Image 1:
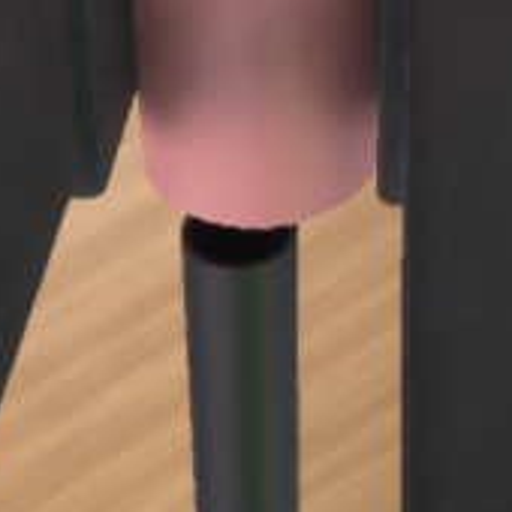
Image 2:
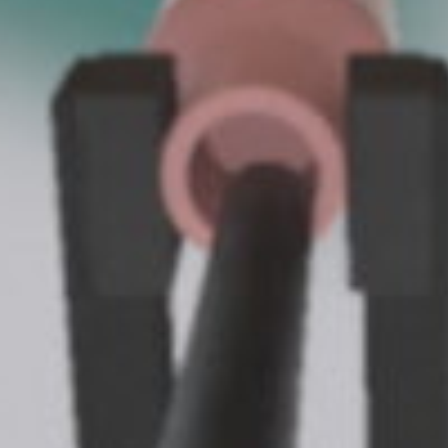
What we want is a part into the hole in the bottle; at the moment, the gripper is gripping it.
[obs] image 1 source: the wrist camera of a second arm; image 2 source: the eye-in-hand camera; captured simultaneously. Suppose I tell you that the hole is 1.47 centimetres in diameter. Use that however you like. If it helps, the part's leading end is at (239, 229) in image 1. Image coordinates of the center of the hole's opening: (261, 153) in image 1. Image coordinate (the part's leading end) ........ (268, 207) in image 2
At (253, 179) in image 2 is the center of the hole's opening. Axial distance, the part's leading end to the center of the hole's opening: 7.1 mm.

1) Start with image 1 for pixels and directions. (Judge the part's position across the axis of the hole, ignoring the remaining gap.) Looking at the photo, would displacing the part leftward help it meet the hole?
No

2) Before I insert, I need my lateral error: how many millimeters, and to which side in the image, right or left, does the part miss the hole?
2 mm, left

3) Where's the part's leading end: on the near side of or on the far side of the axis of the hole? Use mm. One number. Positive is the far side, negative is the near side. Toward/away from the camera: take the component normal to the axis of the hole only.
-1

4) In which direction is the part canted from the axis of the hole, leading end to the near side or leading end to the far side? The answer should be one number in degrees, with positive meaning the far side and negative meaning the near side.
0.0

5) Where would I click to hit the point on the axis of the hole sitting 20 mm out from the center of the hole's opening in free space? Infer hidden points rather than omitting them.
(264, 330)

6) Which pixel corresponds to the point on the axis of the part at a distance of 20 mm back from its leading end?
(244, 399)

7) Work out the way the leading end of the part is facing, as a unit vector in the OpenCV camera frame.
[0.02, -0.89, -0.45]

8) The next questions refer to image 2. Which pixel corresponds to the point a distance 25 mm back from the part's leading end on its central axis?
(258, 270)

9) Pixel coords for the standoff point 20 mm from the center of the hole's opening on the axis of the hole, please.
(244, 224)

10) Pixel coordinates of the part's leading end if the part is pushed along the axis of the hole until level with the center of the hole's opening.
(270, 192)

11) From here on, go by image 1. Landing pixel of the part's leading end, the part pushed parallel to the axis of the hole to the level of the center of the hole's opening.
(237, 163)
